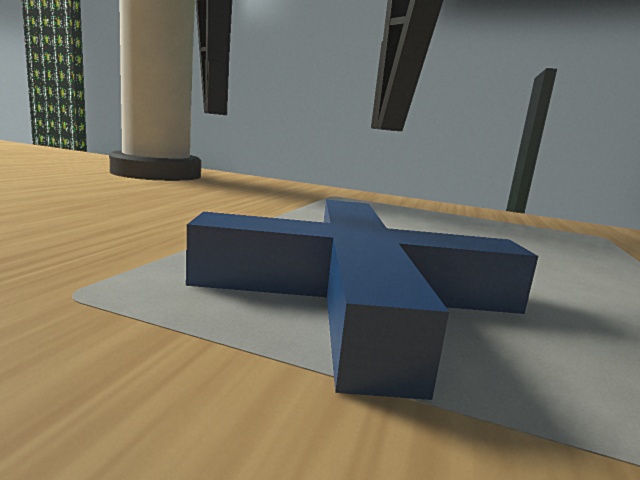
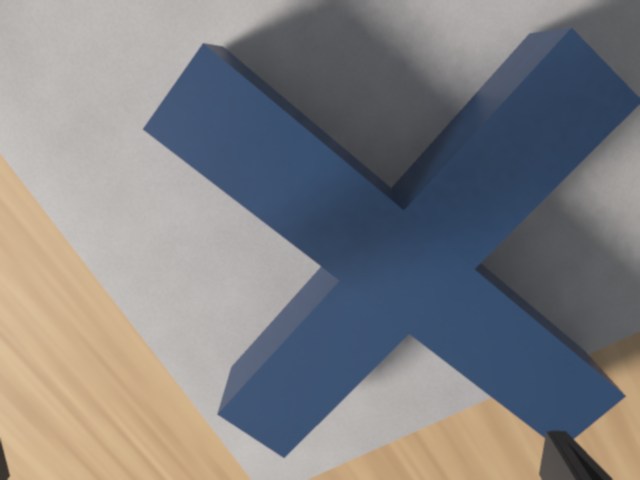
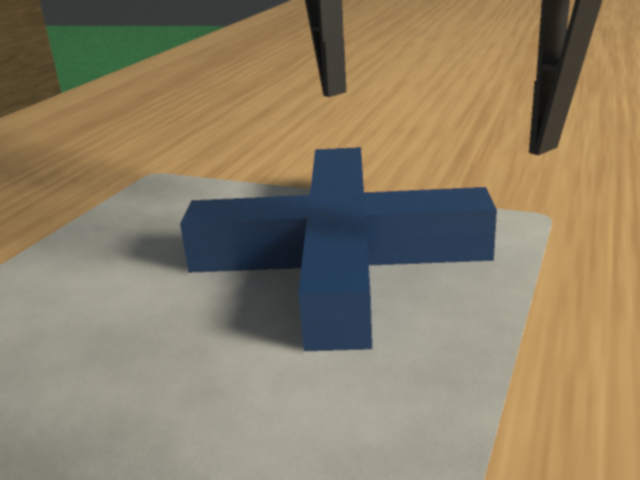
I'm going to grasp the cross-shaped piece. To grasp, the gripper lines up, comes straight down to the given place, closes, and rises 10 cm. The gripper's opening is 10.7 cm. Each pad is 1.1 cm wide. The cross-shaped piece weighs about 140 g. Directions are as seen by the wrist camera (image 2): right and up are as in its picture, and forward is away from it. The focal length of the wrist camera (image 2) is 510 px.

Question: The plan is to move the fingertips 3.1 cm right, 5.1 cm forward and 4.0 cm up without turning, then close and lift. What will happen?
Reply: It's held firmly, and lifts cleanly.

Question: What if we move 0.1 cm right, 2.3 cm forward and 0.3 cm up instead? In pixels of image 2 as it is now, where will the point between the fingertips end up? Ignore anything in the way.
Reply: (287, 401)

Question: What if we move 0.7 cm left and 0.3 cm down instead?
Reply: (239, 470)
